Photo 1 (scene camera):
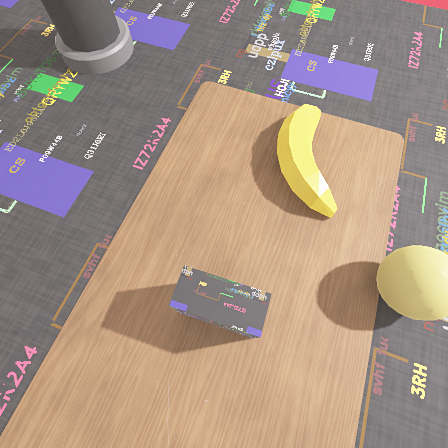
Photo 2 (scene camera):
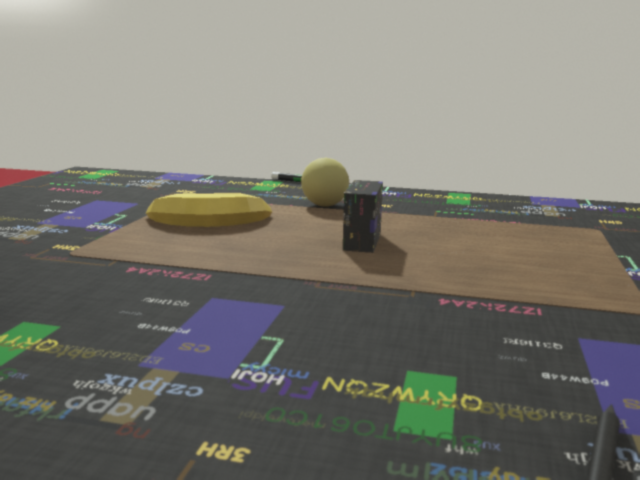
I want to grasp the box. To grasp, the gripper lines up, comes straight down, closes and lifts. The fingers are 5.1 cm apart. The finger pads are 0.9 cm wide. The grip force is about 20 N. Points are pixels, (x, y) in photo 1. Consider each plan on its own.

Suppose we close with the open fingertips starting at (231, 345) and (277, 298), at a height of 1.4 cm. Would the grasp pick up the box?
No

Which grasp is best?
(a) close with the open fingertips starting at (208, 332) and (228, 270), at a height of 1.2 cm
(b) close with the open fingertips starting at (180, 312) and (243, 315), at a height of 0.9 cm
(a)

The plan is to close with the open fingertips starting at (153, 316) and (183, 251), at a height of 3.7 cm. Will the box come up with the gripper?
No.
